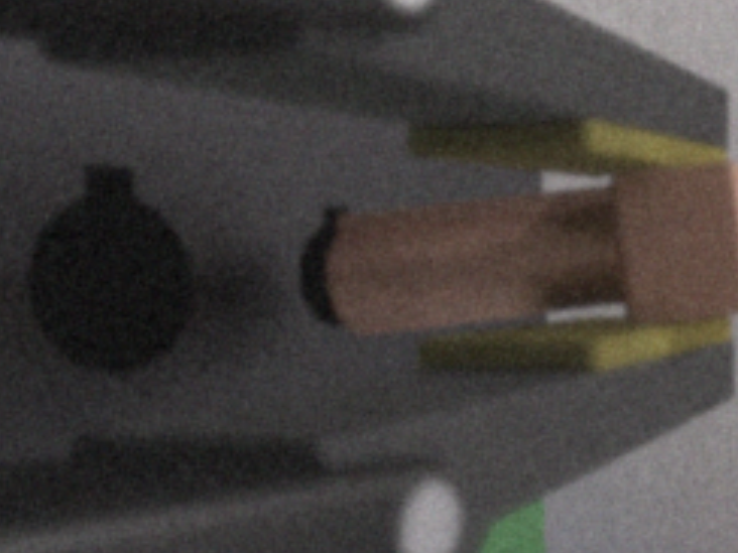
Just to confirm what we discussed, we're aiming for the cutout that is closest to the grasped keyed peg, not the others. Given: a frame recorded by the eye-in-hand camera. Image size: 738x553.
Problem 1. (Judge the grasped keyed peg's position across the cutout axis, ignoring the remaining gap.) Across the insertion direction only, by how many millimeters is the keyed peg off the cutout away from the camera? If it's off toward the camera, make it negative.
-6.0 mm
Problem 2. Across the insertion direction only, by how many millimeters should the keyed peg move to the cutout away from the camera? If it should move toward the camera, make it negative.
+6.0 mm
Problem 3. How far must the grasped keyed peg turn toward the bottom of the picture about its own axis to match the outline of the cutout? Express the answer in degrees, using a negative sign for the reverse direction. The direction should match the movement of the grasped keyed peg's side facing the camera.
0
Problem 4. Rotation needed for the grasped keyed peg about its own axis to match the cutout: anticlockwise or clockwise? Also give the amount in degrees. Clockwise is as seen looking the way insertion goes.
0°
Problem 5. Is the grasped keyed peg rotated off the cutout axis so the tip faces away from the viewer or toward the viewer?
Toward
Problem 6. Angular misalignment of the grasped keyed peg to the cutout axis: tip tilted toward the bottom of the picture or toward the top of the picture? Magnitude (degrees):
Down, 6°
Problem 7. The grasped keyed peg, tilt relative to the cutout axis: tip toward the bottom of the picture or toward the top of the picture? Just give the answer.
Down
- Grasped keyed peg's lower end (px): (351, 284)
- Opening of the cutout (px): (339, 275)
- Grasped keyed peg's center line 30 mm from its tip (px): (674, 246)
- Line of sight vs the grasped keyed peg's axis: 64°
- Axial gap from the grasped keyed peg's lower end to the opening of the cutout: 0.60 cm
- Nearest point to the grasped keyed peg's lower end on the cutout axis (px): (394, 274)
